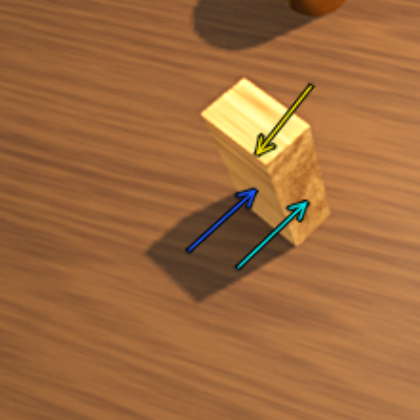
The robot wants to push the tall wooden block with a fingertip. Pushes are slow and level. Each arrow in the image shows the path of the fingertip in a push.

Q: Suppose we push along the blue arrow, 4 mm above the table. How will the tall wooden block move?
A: It slides, and turns clockwise by about 25° (seen from above).
